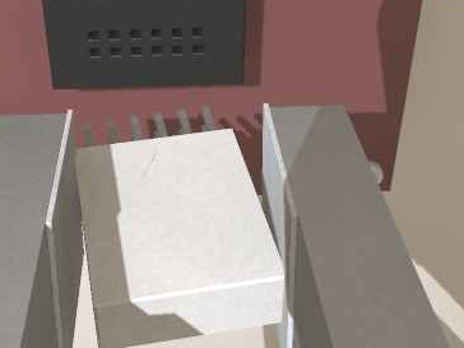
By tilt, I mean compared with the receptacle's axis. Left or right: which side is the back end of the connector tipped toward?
Right
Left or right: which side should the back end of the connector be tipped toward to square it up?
Left
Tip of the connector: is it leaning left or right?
Left.
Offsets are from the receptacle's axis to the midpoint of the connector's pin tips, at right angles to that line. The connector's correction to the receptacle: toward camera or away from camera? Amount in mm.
Away from camera, 0.9 mm.
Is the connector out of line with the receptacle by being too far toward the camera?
Yes
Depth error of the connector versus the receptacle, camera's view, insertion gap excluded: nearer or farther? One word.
nearer
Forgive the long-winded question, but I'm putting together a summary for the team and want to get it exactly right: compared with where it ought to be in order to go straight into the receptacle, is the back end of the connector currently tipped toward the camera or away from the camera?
Toward
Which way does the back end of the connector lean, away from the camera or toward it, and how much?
Toward the camera, 2 degrees.
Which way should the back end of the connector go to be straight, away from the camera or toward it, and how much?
Away from the camera, 2 degrees.
